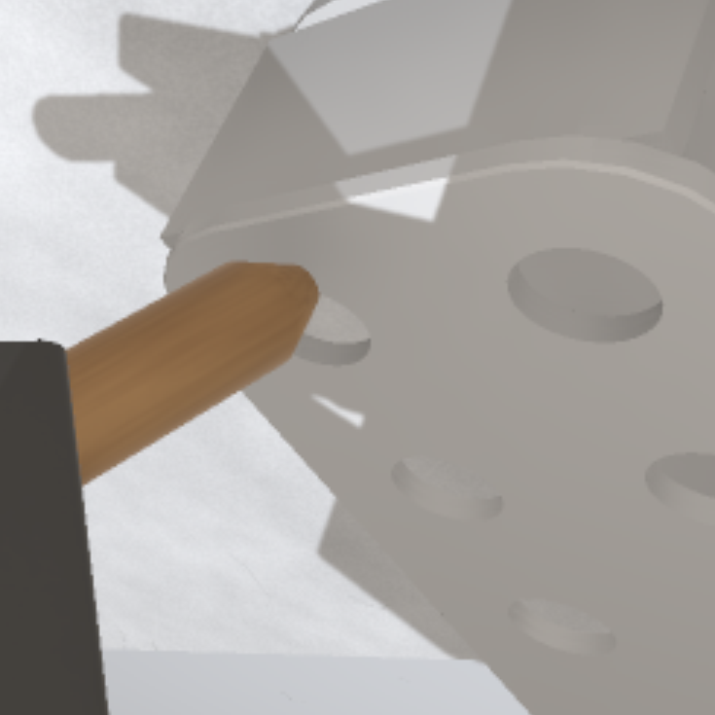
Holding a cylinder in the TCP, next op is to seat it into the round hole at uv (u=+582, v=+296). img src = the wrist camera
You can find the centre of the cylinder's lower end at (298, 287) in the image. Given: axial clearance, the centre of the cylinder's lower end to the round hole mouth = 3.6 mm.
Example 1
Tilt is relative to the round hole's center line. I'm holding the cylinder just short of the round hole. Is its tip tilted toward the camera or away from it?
Away from the camera.
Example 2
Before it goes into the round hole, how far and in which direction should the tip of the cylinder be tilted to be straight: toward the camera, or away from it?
14° toward the camera
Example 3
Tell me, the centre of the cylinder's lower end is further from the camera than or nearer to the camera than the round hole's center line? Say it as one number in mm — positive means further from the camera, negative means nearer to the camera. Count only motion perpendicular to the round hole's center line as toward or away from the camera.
7
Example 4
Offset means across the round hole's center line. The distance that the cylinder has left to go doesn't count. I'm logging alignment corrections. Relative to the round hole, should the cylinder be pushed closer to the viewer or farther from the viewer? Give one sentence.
It should be pushed closer to the viewer.
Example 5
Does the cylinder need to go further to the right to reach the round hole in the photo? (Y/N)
Y
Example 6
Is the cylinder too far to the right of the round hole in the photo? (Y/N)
N
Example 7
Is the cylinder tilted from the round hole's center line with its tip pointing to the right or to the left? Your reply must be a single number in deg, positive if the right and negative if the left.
24
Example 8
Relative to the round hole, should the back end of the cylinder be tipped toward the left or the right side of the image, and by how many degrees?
Toward the right side, 24 degrees
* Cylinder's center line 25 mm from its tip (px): (94, 405)
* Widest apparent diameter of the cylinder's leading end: 51 px
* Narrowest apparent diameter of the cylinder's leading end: 35 px
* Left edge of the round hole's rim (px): (509, 271)
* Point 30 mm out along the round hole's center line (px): (470, 608)
